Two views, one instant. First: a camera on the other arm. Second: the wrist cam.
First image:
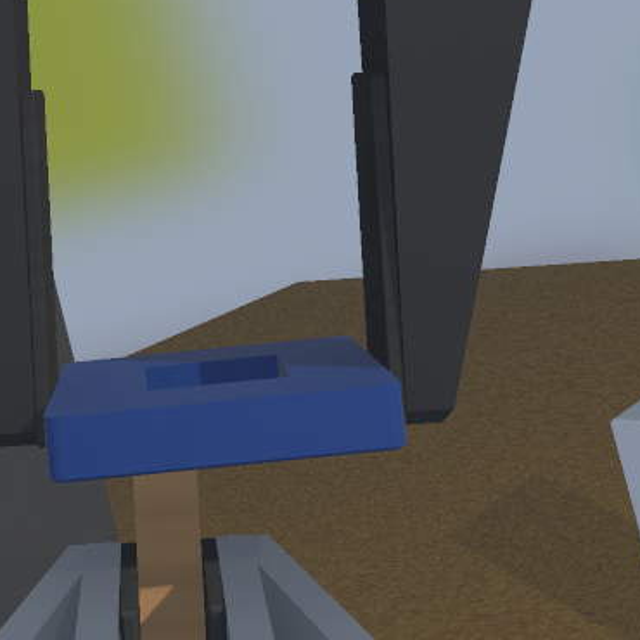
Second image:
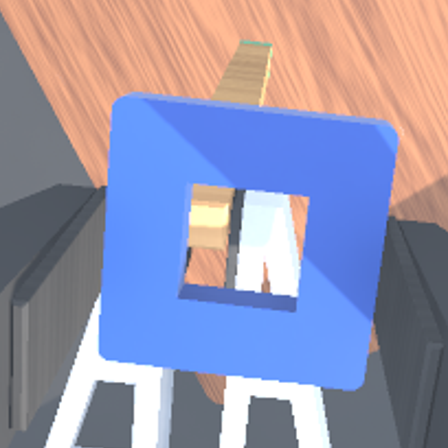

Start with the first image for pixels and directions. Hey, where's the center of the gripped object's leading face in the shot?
(219, 429)
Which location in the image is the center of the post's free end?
(163, 451)
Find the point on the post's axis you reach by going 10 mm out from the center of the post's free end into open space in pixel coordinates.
(158, 348)
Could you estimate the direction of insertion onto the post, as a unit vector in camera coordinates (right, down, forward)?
[0.05, 1.00, -0.04]
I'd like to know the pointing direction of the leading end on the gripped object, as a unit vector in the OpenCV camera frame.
[0.10, 0.99, -0.11]
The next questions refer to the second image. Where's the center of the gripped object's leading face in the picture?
(246, 235)
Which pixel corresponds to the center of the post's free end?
(201, 226)
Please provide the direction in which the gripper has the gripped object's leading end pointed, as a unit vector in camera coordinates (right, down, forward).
[0.05, -0.23, 0.97]
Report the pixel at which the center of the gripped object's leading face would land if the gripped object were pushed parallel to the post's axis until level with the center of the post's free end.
(246, 230)
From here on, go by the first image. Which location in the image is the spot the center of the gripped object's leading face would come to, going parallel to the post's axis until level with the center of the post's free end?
(220, 448)
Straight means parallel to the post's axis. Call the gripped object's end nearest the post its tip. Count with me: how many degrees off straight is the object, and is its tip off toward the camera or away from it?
4 degrees, toward the camera.
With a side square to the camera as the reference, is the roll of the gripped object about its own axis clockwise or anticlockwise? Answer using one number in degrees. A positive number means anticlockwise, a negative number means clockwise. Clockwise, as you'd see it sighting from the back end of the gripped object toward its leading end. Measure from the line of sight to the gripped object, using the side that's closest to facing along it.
2
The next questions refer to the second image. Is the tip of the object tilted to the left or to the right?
The tip is tilted to the right.
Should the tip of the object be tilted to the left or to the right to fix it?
The tip should be tilted to the left.
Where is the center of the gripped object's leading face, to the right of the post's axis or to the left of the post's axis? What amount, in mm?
Right, 5.5 mm
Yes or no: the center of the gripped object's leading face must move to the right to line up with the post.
No
